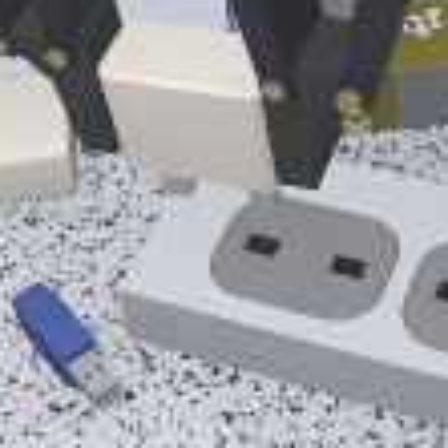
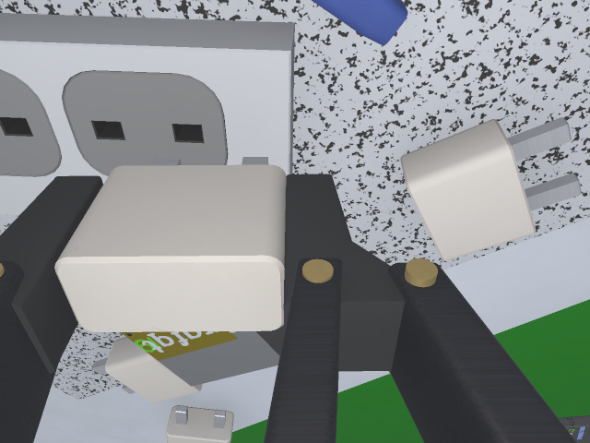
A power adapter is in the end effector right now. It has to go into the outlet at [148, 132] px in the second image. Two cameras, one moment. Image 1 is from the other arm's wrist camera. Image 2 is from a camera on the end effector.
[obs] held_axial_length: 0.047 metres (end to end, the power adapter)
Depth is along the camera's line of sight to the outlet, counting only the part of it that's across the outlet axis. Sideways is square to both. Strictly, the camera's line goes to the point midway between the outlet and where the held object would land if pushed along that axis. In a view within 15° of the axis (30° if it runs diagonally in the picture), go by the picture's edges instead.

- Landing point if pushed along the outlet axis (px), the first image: (228, 234)
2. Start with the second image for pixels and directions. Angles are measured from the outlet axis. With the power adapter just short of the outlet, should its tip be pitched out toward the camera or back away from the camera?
Out toward the camera
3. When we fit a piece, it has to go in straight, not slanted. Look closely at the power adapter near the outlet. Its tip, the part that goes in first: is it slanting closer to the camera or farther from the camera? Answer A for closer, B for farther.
B
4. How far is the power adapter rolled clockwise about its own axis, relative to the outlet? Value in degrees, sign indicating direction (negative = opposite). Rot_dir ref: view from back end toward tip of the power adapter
-1.5
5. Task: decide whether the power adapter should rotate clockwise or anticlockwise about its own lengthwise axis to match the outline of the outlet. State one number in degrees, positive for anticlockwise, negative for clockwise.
-1.5
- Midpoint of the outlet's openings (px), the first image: (304, 255)
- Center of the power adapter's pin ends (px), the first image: (224, 198)
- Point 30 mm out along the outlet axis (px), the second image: (110, 202)
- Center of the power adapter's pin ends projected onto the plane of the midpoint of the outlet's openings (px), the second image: (220, 136)
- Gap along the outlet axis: 13 mm
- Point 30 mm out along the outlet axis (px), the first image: (300, 165)
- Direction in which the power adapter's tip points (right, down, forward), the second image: [0.00, -0.60, 0.80]
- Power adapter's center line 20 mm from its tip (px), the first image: (210, 141)
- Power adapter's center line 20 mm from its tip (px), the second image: (200, 209)
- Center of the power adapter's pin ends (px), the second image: (212, 163)
